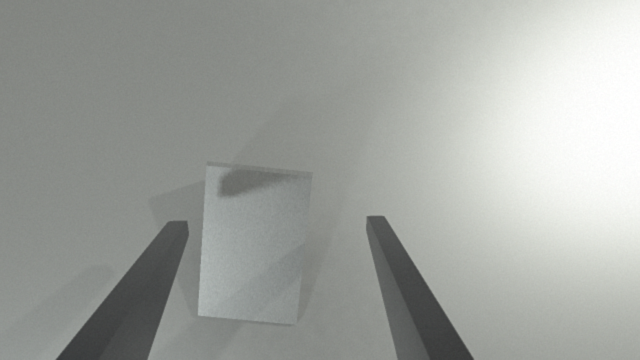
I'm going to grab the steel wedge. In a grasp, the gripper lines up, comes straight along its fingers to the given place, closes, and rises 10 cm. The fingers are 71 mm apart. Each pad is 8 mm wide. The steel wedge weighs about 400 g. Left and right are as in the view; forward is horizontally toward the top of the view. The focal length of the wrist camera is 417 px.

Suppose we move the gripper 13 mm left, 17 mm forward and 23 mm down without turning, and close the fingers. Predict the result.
It's held firmly, and lifts cleanly.

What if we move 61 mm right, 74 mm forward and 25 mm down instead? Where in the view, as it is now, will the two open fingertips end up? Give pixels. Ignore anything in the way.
(336, 81) and (476, 80)

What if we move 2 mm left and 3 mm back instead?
(182, 234) and (361, 229)

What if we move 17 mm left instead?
(143, 226) and (323, 222)

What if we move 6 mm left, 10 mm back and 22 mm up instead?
(151, 252) and (360, 245)
